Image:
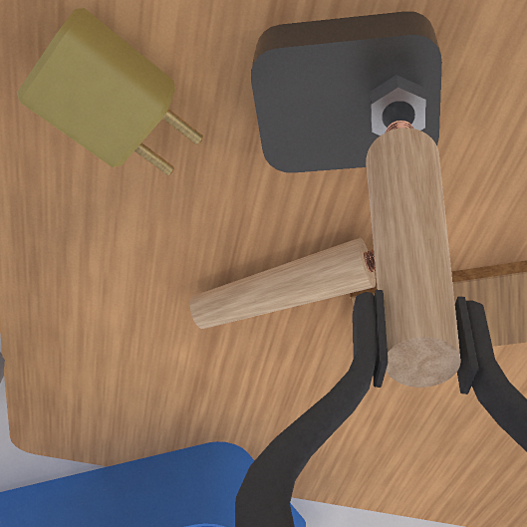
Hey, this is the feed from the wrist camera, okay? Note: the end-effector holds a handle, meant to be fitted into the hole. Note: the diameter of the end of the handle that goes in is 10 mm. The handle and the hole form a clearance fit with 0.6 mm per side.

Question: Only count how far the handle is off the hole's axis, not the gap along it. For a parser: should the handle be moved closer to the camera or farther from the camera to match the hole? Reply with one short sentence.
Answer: It should be moved closer to the camera.
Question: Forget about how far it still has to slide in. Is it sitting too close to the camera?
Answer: No
